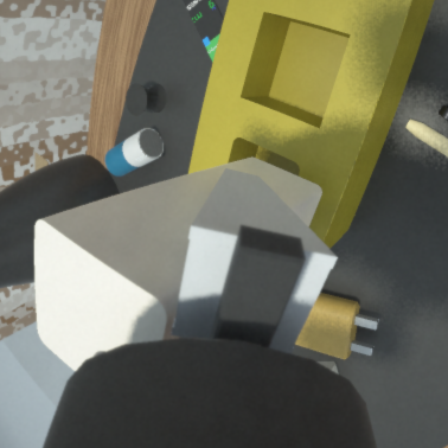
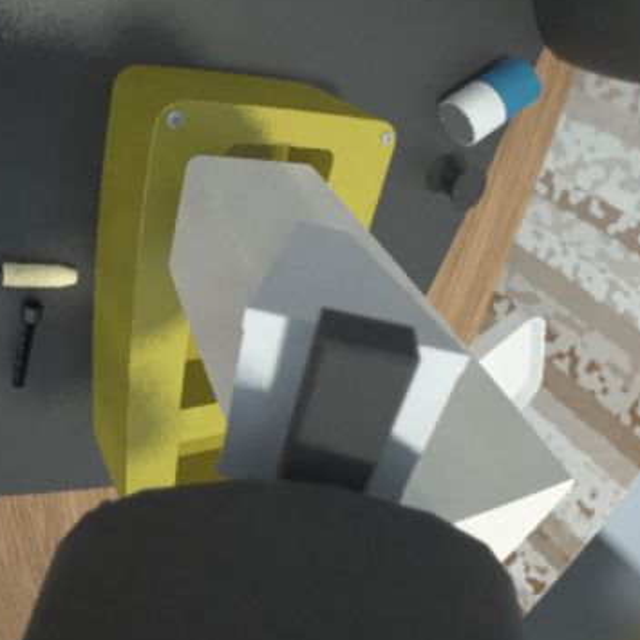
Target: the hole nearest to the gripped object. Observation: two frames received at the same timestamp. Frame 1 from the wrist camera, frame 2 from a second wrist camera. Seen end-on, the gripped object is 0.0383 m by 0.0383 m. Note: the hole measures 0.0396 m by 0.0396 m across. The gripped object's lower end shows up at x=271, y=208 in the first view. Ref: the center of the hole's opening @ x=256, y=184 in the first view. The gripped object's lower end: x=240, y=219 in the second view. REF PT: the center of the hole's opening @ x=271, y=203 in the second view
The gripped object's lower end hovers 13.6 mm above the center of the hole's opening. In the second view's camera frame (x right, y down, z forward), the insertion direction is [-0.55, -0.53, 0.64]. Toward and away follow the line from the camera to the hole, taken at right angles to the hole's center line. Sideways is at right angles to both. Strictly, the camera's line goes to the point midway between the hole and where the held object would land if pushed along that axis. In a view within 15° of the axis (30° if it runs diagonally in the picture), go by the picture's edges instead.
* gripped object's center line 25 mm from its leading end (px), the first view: x=249, y=222
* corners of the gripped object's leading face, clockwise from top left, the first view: x=248, y=154, x=324, y=187, x=294, y=261, x=225, y=226
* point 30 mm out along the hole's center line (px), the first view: x=221, y=199
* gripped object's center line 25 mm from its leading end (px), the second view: x=269, y=268
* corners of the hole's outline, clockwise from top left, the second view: x=227, y=142, x=336, y=150, x=308, y=254, x=206, y=260
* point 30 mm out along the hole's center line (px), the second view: x=319, y=246
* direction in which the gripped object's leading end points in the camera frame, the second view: [-0.43, -0.62, 0.66]
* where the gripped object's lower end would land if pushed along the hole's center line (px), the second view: x=222, y=201
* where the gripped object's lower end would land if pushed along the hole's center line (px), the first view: x=285, y=201
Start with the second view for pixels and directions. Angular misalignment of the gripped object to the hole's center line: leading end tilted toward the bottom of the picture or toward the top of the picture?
up
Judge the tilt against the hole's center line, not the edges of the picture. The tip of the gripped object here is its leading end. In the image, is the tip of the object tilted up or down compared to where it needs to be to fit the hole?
up
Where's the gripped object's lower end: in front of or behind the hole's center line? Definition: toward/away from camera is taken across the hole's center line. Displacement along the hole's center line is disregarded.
in front
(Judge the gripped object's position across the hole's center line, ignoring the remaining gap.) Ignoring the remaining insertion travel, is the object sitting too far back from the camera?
No.
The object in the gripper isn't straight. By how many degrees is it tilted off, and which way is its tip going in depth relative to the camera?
2°, tip away from the camera
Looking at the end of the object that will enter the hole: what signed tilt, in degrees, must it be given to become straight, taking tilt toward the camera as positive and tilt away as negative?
2°
